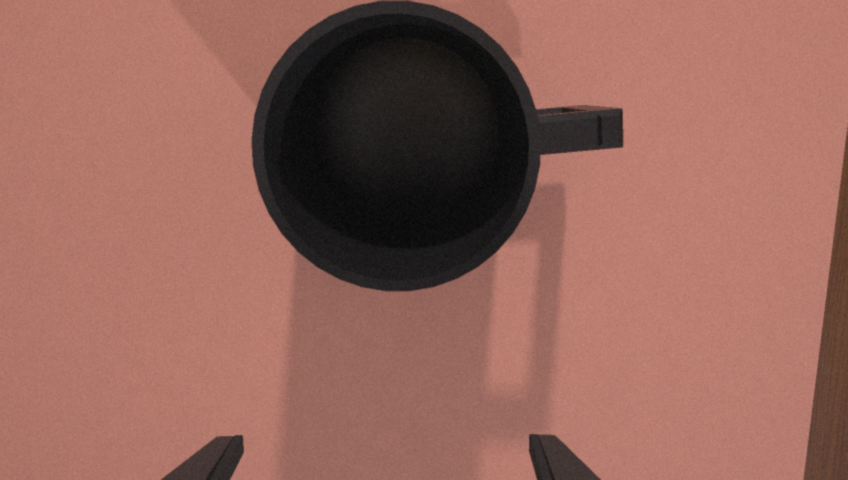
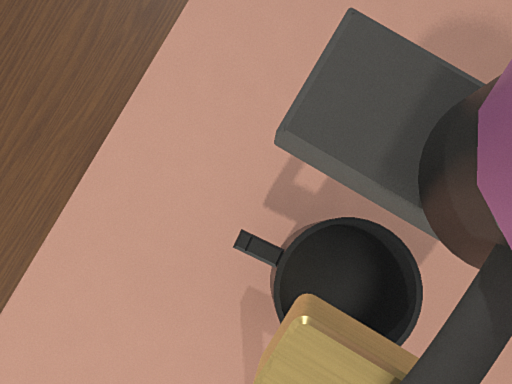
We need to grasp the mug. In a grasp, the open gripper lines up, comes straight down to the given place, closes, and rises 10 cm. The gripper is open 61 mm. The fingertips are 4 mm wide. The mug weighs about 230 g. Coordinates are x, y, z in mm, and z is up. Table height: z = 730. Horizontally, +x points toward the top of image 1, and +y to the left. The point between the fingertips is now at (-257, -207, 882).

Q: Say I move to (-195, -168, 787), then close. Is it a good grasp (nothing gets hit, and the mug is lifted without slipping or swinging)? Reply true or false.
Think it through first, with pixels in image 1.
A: Open fingertips: (195, 126) and (377, 125)
Their height above the table: 57 mm
Way in: clear.
The fingers overlap it by 31 mm from their tips.
Width at the pads: 3 mm
Once gripped, the pads press on it head-on.
Weight: about 230 g
Center of mass: (418, 138), 46 mm horizontally from the middle of where it's gripped
The pads can hold that.
Answer: true

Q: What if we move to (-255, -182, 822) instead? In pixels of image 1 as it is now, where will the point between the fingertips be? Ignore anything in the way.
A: (316, 334)

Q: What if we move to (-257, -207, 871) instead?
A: (389, 418)

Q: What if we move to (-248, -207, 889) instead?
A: (383, 419)

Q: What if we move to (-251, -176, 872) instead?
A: (251, 395)

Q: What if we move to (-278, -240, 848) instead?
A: (517, 450)

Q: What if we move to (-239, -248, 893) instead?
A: (598, 388)

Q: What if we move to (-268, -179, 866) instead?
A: (278, 450)
